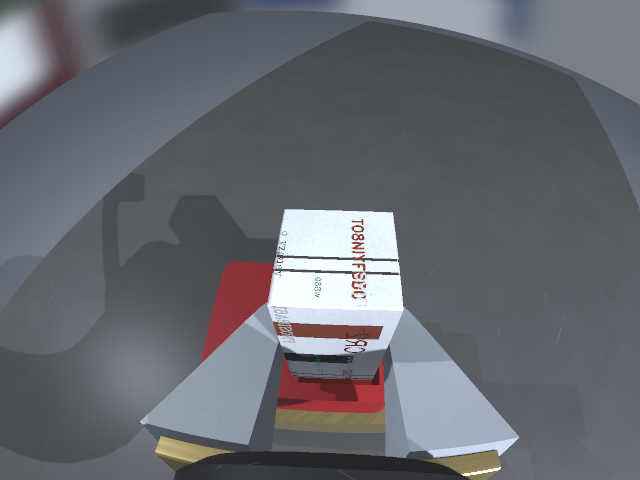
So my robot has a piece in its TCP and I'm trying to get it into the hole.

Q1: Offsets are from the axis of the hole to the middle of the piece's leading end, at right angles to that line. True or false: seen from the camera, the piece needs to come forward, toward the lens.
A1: False
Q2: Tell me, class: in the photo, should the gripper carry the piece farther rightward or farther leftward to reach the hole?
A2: It should carry it farther rightward.
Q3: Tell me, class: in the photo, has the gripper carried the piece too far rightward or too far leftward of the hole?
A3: It has carried it too far leftward.
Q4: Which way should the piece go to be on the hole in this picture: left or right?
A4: right
